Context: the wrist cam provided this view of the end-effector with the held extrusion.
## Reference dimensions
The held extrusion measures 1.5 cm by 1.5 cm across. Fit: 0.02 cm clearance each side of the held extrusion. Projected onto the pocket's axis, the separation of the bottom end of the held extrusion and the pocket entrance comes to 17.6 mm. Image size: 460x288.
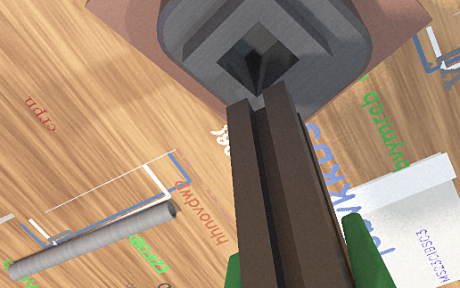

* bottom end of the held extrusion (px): (267, 118)
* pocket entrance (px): (257, 61)
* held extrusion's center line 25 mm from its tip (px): (279, 173)
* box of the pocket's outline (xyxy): [215, 21, 299, 97]
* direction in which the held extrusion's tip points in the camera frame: [-0.01, -0.53, 0.85]
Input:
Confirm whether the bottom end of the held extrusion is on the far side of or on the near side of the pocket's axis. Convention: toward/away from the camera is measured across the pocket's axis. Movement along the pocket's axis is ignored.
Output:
far side
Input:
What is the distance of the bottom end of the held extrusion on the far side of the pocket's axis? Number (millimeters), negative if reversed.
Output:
7
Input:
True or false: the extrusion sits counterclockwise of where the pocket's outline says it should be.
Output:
False.
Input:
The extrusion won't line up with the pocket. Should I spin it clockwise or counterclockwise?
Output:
Spin it 19.2° counterclockwise.
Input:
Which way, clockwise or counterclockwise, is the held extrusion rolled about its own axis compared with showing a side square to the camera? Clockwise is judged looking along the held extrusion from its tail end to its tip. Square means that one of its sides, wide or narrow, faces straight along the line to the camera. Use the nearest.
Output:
counterclockwise
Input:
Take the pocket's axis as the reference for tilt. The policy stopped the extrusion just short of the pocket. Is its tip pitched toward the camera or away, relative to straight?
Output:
Its tip is pitched away from the camera.
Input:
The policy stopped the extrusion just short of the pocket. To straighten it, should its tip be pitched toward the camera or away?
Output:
Its tip should be pitched toward the camera.
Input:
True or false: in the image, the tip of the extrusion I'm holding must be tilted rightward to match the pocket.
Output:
True
